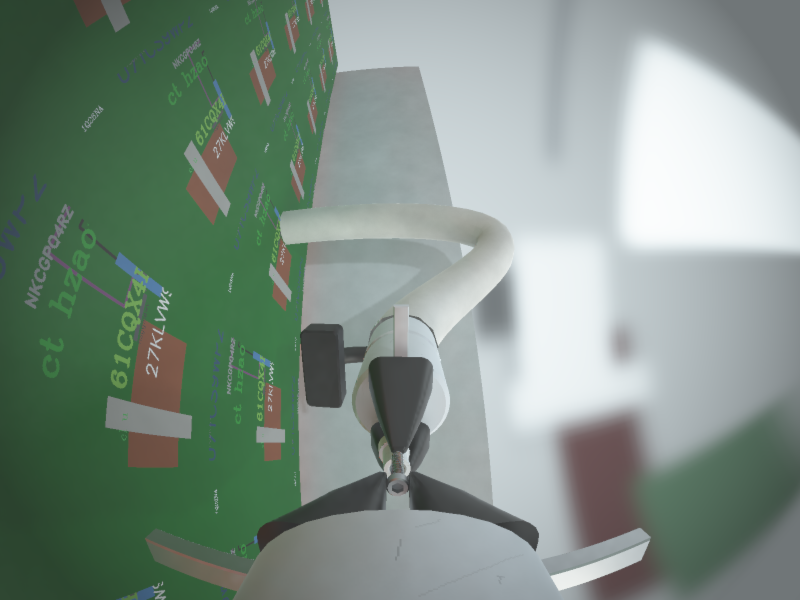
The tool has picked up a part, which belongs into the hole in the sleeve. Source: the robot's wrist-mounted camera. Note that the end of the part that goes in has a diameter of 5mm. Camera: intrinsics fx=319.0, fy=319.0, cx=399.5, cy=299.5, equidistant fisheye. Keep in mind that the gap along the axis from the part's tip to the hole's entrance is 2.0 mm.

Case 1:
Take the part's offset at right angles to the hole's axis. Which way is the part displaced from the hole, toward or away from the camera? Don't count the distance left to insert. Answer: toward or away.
toward
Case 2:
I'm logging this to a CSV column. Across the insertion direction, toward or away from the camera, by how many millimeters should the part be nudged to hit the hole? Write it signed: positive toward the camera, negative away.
-7.2
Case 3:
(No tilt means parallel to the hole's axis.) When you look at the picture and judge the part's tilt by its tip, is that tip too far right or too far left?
The tip is too far right.
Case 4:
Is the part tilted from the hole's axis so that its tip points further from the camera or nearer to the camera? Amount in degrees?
1 degree further
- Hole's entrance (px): [397, 469]
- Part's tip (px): [397, 456]
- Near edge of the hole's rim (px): [396, 462]
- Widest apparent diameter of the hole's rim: 16 px
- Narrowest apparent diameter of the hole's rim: 13 px
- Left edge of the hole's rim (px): [389, 470]
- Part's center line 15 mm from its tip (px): [397, 474]
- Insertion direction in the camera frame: [-0.09, 0.02, 1.00]
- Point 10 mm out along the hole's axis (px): [399, 481]
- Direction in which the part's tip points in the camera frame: [-0.01, 0.02, 1.00]
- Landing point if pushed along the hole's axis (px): [397, 454]
